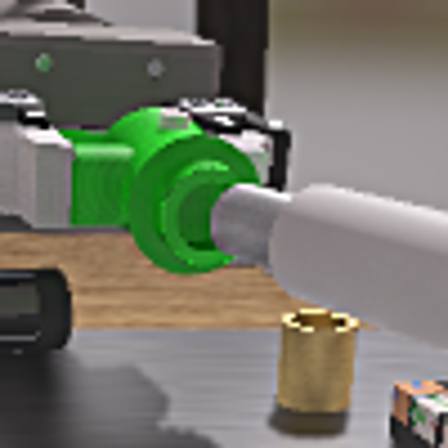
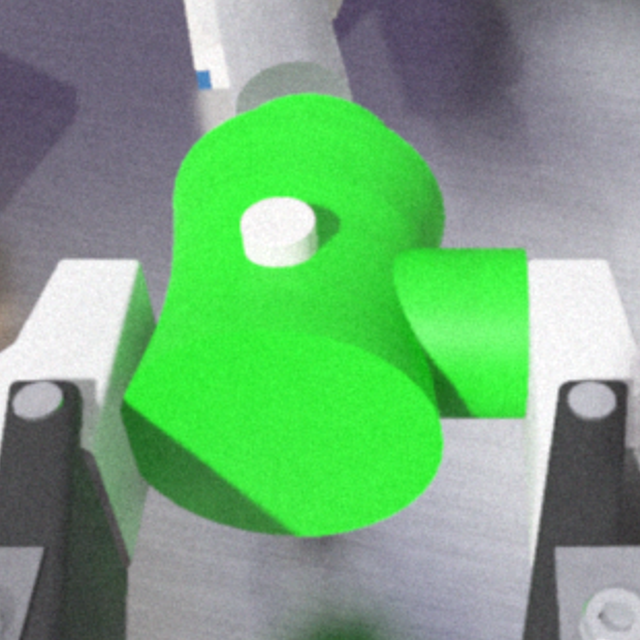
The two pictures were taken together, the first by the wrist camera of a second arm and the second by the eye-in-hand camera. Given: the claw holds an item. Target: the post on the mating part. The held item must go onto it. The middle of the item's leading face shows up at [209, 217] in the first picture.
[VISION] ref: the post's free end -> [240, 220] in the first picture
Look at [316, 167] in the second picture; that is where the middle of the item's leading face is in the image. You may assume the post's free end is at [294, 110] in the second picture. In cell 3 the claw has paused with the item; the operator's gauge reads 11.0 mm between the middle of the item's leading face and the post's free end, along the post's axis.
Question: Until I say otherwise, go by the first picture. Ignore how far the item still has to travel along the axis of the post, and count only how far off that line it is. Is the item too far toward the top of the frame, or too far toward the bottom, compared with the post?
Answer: Too far toward the bottom
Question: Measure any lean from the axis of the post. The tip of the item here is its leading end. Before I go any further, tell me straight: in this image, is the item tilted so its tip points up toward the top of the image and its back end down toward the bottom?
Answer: No
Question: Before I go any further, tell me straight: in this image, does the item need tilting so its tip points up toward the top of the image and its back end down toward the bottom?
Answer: Yes
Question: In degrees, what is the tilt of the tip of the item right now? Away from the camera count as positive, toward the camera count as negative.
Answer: -11°
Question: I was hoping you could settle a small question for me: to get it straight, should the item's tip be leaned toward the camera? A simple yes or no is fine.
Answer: No
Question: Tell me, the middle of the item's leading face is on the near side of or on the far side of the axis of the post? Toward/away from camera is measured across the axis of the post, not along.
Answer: near side
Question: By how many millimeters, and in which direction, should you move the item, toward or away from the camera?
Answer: 0.9 mm away from the camera
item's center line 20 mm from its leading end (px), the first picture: [184, 197]
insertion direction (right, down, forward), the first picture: [0.51, 0.32, -0.80]
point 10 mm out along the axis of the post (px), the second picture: [305, 158]
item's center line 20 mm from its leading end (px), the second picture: [304, 268]
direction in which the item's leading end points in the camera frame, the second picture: [0.00, -0.74, 0.68]
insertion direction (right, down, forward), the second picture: [-0.23, -0.77, 0.60]
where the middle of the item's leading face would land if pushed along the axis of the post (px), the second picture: [304, 114]
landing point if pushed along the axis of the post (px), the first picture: [235, 225]
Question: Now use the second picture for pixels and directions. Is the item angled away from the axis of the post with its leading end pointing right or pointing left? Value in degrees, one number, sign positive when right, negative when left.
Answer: 13
